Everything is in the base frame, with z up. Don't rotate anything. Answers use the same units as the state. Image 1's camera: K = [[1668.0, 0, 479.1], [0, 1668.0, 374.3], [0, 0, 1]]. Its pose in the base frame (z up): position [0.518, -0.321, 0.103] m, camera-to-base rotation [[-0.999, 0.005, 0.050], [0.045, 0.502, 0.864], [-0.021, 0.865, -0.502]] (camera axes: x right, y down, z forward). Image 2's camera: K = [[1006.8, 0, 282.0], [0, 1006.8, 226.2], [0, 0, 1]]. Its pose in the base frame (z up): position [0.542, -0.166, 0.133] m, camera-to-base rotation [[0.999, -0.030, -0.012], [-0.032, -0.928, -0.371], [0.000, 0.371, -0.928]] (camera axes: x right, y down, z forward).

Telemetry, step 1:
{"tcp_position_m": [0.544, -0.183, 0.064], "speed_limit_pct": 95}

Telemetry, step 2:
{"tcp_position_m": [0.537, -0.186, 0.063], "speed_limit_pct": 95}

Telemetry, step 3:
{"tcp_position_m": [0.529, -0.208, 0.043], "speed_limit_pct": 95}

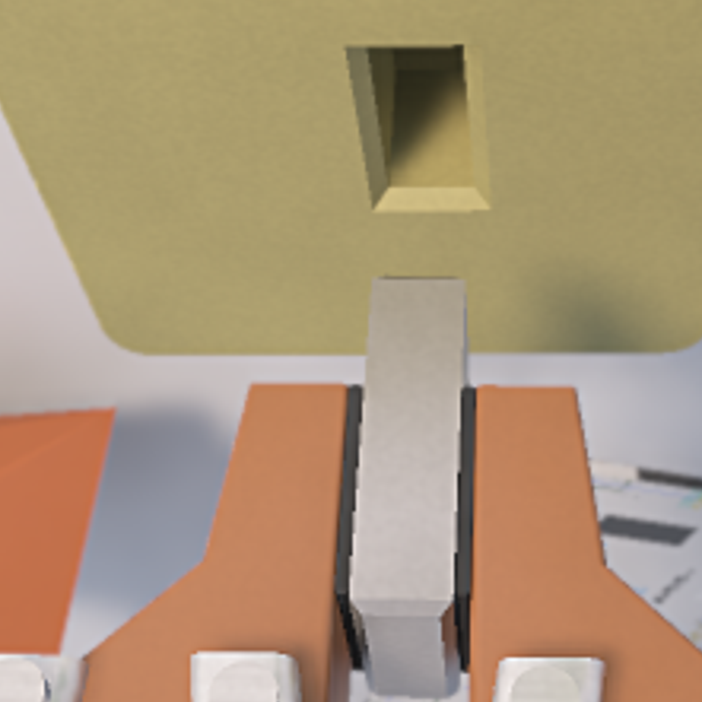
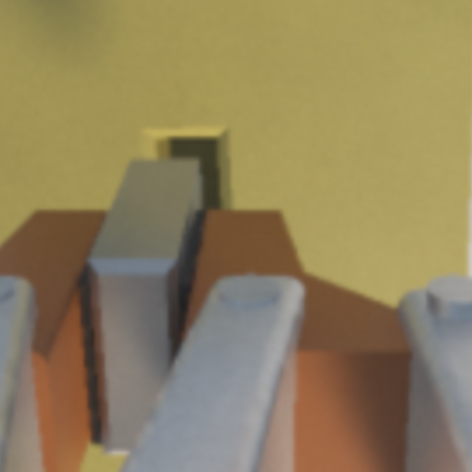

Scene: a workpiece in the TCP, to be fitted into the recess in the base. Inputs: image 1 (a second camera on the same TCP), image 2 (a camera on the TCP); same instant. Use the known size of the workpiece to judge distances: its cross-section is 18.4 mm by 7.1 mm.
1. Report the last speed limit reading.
95%
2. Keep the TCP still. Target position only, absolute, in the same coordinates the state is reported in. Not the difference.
[0.529, -0.208, 0.043]
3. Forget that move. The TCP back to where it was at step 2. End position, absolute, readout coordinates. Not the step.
[0.537, -0.186, 0.063]
